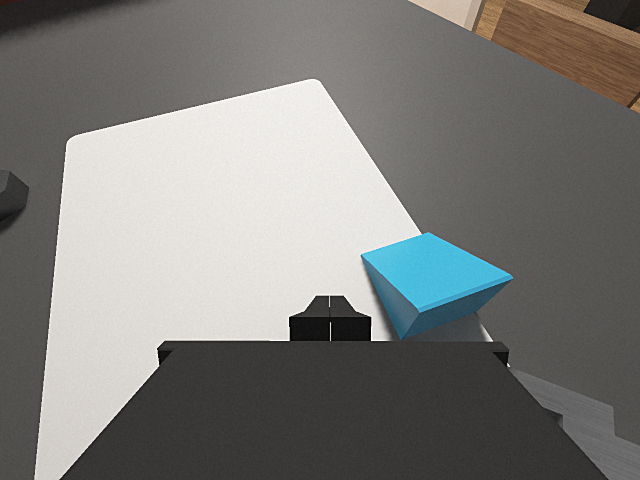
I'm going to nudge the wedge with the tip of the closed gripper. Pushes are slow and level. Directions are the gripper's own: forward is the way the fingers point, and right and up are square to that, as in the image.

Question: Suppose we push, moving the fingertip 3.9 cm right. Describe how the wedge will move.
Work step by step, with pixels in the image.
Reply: The push goes from (329, 311) to (408, 311).
In the image, it goes mostly right.
The center of mass is at (428, 283).
The push's line passes below the center of mass.
Pushing right, below the center of mass, turns it counterclockwise.
Answer: It slides, and turns counterclockwise by about 15° (seen from above).
